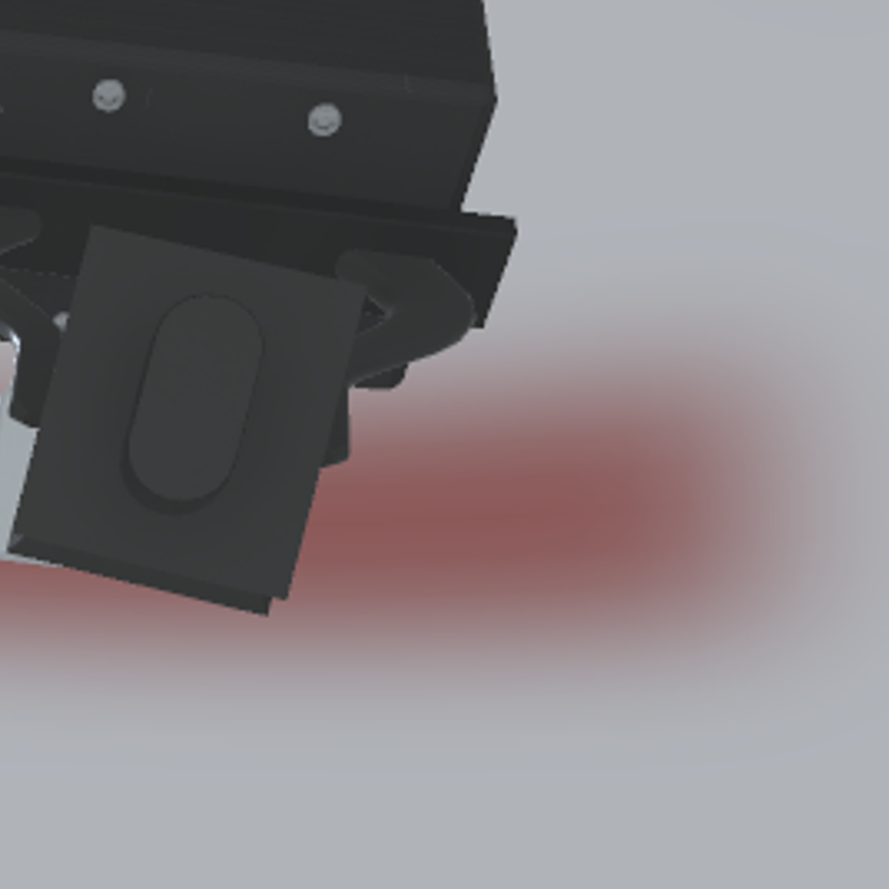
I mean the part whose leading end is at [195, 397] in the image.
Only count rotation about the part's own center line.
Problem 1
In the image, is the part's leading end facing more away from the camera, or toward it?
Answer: toward
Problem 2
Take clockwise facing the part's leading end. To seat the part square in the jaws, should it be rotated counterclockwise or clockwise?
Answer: counterclockwise
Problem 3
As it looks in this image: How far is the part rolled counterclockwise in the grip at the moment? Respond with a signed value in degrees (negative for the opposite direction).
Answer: -5.8
